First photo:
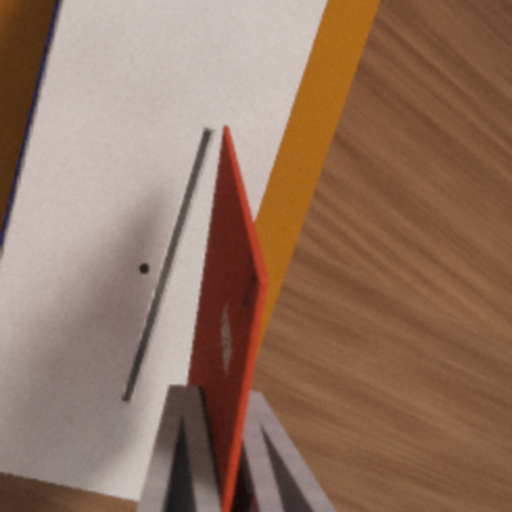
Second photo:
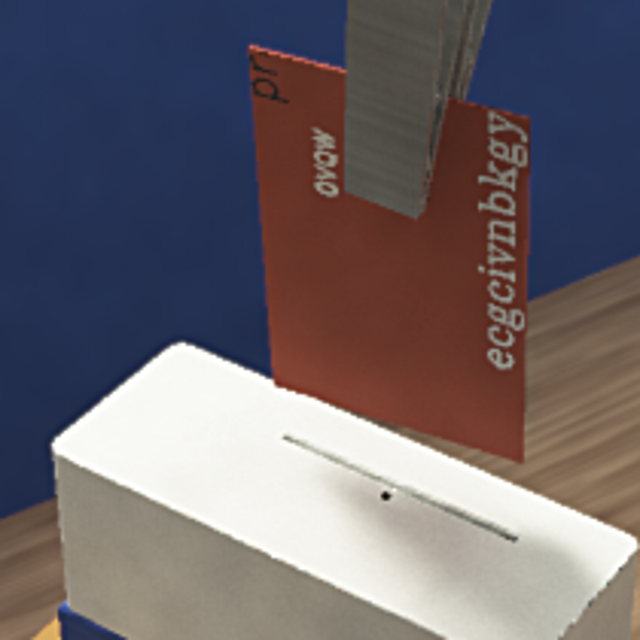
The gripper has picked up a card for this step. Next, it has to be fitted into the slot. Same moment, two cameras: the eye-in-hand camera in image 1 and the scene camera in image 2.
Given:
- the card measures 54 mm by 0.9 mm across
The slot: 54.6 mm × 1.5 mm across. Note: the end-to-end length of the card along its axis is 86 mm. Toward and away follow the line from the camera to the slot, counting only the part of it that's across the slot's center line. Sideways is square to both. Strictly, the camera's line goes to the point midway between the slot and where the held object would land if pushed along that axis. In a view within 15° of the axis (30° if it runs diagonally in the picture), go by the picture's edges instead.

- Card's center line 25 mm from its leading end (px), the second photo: (393, 332)
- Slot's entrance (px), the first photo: (165, 273)
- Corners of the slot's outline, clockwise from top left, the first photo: (202, 134), (210, 136), (131, 399), (123, 398)
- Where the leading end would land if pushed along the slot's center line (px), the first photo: (196, 261)
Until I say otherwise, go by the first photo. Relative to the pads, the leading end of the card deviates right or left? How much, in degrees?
5.2° right
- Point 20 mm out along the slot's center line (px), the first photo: (177, 307)
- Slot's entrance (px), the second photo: (397, 485)
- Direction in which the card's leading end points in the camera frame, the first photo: [0.06, -0.38, 0.92]
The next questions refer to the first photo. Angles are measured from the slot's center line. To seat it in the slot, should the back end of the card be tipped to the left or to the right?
right
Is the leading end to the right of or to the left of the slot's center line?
Right
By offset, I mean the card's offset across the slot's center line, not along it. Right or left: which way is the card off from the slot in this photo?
It's off to the right.
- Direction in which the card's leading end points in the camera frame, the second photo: [0.04, 0.77, 0.63]
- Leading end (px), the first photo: (204, 278)
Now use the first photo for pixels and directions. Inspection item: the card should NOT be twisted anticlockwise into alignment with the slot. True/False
True
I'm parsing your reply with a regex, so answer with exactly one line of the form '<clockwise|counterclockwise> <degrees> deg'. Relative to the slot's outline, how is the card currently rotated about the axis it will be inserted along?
counterclockwise 9.5 deg
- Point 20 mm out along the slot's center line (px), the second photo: (397, 406)
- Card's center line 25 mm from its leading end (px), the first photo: (207, 326)
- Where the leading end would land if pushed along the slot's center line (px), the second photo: (396, 465)
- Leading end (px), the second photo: (396, 423)
